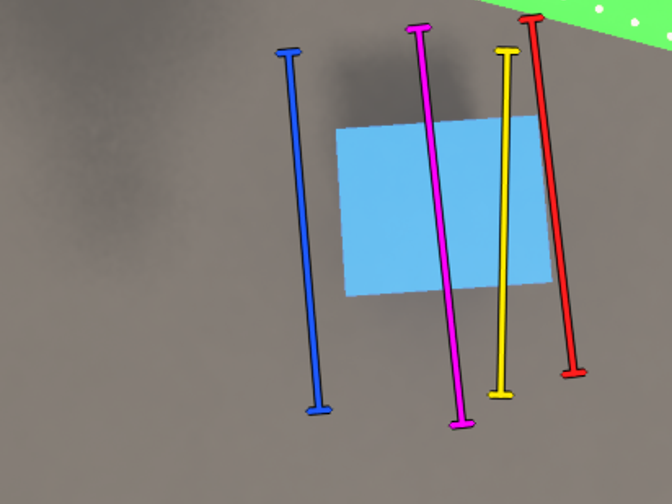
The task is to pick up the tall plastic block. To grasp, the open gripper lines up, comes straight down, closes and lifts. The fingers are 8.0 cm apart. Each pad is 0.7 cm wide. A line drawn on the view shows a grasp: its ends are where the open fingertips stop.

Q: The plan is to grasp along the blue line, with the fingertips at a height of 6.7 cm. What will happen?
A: The fingers miss it, and close on air.
